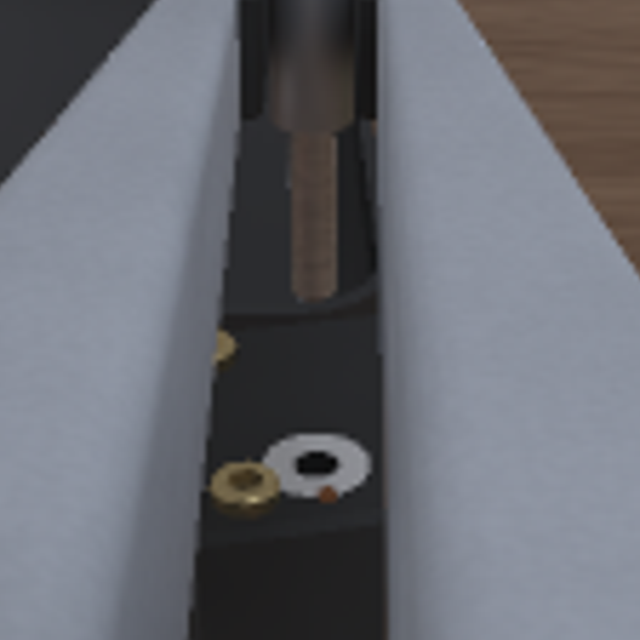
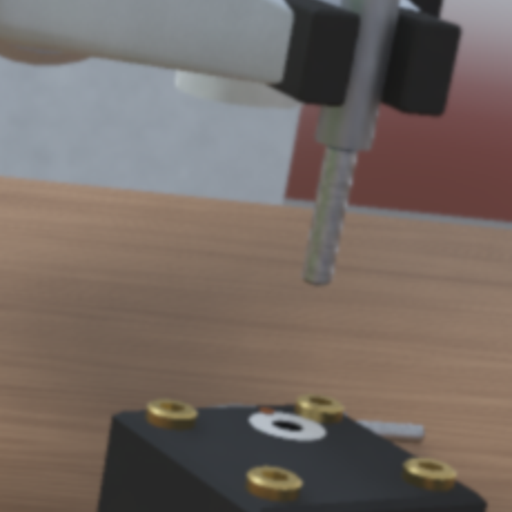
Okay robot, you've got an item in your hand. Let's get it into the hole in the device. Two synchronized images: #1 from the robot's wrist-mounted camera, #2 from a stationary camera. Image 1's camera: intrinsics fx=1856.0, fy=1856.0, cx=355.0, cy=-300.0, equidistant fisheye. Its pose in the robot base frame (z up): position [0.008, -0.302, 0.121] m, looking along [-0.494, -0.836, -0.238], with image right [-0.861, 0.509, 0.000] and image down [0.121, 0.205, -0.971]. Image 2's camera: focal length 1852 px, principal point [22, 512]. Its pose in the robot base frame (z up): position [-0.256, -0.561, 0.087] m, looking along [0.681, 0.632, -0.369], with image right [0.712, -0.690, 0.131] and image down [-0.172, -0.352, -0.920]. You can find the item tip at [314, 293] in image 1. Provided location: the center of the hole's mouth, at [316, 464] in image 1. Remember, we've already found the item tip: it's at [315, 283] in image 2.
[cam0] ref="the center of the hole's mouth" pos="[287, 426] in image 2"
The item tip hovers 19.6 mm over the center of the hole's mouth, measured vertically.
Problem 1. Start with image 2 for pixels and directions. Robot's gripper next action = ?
It's lined up and straight, so slide it straight in.

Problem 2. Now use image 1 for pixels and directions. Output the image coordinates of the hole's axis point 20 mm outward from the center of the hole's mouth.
[314, 289]

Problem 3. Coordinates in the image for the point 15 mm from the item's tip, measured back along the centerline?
[312, 147]

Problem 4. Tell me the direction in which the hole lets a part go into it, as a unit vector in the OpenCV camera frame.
[0.00, 0.97, 0.24]

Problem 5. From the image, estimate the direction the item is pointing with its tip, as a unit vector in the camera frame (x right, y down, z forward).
[0.00, 0.97, 0.24]

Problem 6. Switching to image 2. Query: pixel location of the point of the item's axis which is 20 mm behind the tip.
[345, 127]

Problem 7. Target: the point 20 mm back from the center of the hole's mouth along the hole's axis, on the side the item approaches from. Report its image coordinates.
[316, 279]

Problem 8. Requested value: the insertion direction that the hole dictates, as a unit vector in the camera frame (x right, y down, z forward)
[-0.13, 0.92, 0.37]

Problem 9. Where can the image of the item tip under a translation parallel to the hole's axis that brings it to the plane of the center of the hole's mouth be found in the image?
[287, 426]

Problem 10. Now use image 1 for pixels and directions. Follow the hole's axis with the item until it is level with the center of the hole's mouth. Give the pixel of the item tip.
[316, 464]
